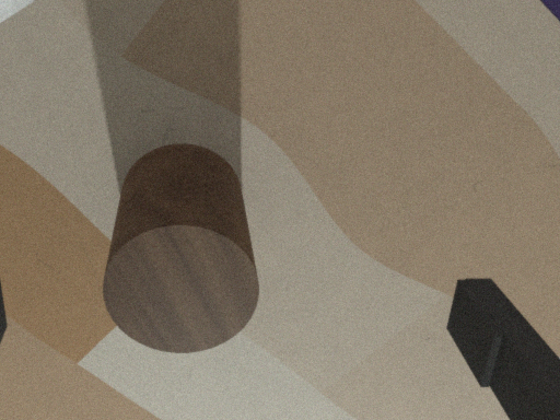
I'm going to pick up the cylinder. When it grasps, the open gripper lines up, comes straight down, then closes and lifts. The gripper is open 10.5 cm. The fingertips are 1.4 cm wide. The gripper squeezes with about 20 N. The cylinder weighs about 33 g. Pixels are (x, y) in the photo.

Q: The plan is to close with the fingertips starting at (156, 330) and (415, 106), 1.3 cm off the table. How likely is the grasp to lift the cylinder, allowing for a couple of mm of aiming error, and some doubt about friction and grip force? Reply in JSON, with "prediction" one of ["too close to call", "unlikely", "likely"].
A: {"prediction": "unlikely"}
